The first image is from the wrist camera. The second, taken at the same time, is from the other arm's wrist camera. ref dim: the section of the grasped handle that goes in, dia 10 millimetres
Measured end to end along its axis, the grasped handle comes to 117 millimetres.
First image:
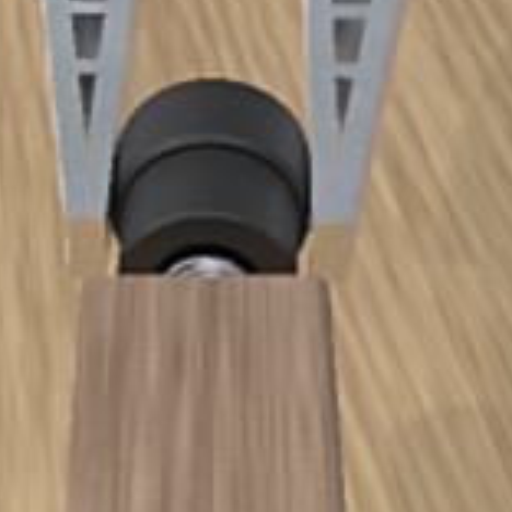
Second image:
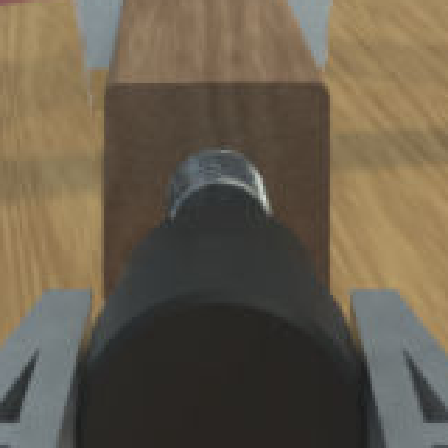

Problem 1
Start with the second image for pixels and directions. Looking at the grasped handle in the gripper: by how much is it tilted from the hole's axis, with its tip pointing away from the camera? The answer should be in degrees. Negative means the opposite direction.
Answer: -2
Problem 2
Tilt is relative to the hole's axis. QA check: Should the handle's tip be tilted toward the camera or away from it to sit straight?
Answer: The tip should be tilted 2° away from the camera.
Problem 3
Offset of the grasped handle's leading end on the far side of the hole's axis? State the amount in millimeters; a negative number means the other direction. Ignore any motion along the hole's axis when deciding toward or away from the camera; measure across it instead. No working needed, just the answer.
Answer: -4.5
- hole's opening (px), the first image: (206, 286)
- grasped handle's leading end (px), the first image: (205, 293)
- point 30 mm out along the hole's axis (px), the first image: (196, 496)
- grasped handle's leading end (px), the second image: (220, 231)
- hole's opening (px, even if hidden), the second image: (221, 308)
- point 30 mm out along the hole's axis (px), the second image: (221, 195)
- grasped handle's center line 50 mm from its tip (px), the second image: (207, 100)
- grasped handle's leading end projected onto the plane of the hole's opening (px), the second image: (220, 258)
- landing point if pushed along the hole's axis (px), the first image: (207, 252)
